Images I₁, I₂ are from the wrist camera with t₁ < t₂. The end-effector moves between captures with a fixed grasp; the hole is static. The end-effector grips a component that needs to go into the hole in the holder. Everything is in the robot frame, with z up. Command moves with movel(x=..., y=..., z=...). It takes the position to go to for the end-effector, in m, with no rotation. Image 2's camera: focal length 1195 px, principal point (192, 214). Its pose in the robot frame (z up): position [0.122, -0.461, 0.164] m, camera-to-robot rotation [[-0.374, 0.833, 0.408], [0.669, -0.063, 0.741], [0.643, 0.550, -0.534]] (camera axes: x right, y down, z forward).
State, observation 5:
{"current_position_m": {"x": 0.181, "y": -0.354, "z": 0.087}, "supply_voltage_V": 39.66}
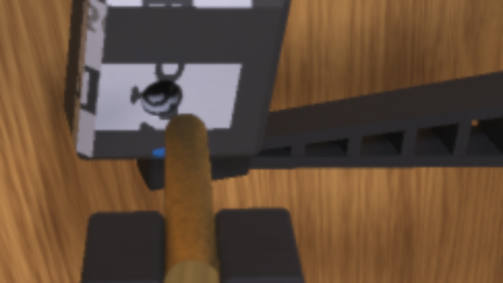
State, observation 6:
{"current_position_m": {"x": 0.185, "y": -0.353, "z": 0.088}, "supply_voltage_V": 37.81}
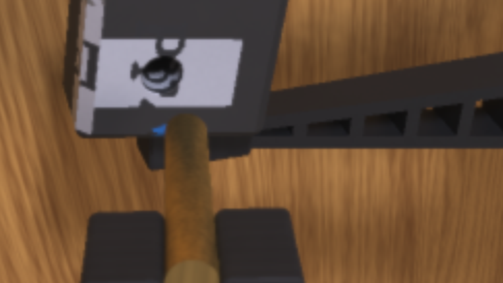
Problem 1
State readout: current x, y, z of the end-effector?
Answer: {"x": 0.185, "y": -0.353, "z": 0.088}

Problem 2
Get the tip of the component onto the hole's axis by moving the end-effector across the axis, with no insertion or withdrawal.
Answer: movel(x=0.185, y=-0.353, z=0.088)

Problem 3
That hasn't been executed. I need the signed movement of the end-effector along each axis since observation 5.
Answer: {"x": 0.004, "y": 0.001, "z": 0.001}

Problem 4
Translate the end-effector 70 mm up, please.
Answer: movel(x=0.185, y=-0.353, z=0.158)
